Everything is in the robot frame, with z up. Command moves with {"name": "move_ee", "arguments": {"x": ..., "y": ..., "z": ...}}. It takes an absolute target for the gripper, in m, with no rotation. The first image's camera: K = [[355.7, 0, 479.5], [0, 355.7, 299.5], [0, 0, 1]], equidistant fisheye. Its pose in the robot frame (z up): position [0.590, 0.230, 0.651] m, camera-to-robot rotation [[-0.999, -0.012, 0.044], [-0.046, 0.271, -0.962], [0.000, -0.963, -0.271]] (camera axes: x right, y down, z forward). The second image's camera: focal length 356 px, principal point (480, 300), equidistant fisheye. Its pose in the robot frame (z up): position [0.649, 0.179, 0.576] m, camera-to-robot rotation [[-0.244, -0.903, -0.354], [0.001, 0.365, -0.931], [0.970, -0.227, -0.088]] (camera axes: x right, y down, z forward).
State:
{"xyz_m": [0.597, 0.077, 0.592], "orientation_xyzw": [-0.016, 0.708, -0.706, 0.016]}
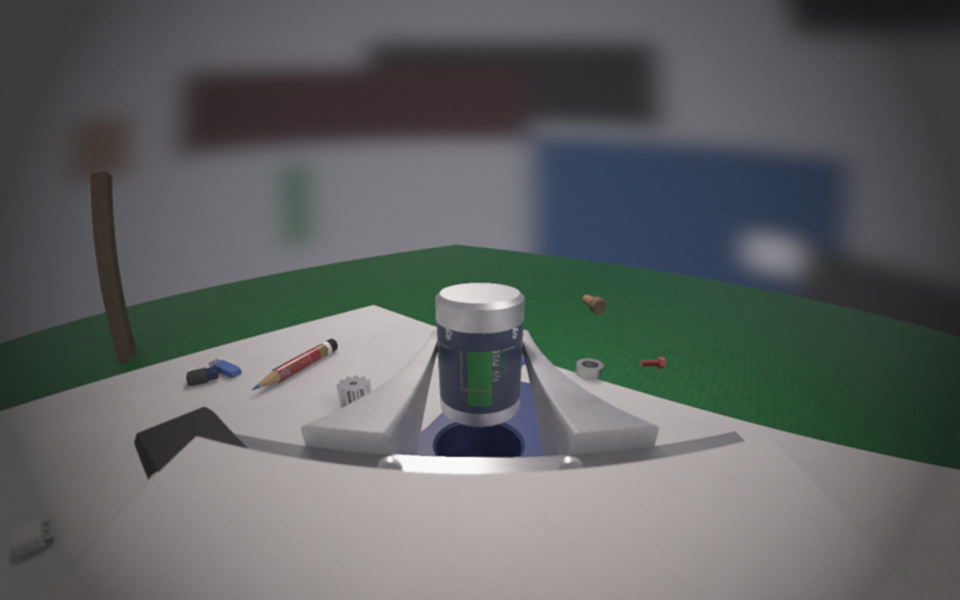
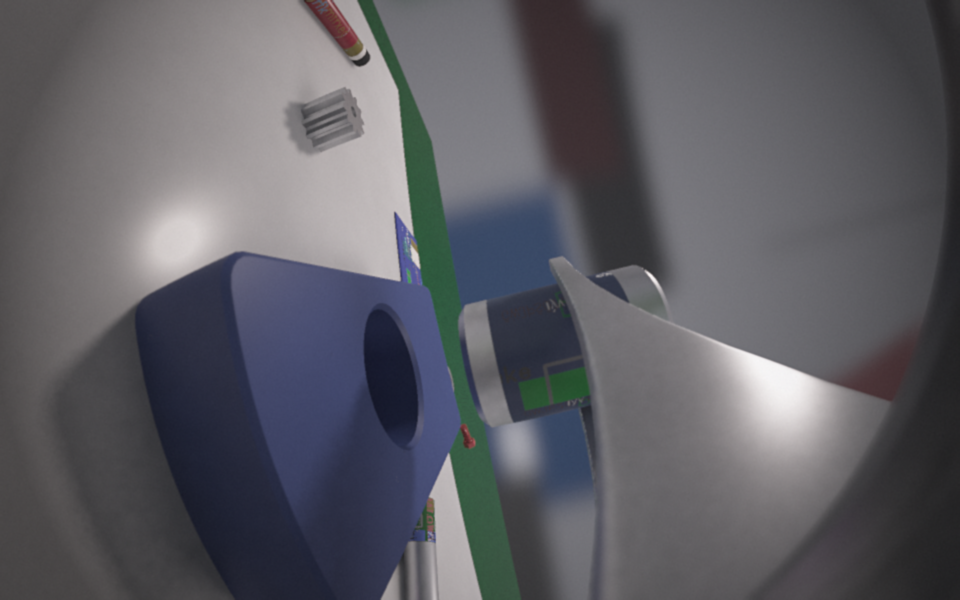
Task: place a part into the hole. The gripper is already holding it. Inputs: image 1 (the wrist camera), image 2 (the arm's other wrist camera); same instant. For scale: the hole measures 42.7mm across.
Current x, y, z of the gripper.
[0.597, 0.077, 0.592]
